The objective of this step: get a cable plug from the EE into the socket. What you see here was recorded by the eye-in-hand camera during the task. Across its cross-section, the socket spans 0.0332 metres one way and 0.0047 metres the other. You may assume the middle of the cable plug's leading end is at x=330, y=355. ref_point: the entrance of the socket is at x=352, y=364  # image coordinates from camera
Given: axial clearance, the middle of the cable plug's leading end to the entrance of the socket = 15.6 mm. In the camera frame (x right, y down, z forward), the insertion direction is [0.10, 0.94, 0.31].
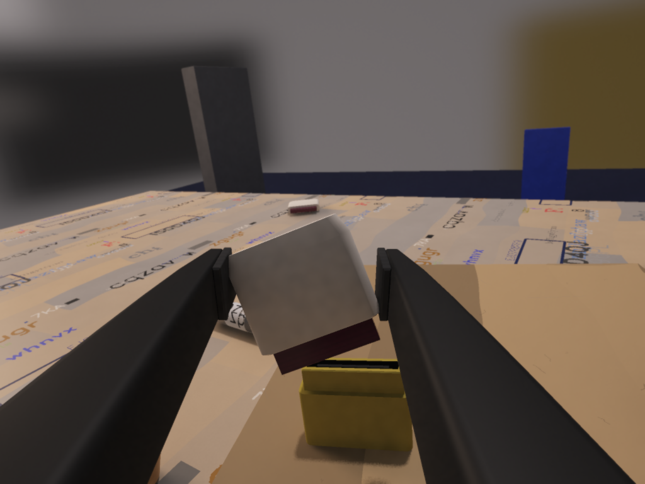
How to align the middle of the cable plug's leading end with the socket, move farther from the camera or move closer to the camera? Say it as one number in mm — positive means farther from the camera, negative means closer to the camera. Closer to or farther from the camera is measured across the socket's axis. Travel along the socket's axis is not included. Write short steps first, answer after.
Lower end at x=330, y=355, socket at x=352, y=364
Gap along the axis ≈ 15.6 mm
Pushed straight in, it lands at x=335, y=396
Its miss has a component of 30.3 px closer to the camera
Scale that way ≈ 1.84 px/mm
Offset = 30.3 / 1.84 = 16.5 mm
Answer: 16.5

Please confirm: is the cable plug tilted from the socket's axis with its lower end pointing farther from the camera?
No

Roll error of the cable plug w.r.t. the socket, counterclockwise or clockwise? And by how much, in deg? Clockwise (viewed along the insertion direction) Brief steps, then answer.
Across its lower end, its midline runs from x=283, y=372 to x=380, y=337
Matched to the socket, that would run from x=285, y=368 to x=380, y=341
So it's rolled about 10° counterclockwise
Answer: 10° counterclockwise

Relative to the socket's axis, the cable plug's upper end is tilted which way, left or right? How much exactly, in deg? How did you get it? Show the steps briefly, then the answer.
Lower end at x=330, y=355
30 mm back along its center line: x=295, y=267
If it were straight, that would be at x=320, y=267
The difference has a component of 27.0 px left
At about 3.33 px/mm, that's 27.0 / 3.33 = 8.1 mm
Its upper end leans asin(8.1 / 30) = 16° that way, so its lower end points right
Answer: 16° left

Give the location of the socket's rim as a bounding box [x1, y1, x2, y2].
[306, 359, 398, 369]

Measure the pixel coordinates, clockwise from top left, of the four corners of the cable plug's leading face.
x=284, y=369, x=379, y=335, x=380, y=340, x=282, y=375

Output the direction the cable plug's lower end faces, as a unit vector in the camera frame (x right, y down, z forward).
[0.37, 0.93, 0.07]

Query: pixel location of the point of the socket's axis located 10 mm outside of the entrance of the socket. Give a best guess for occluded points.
x=349, y=340
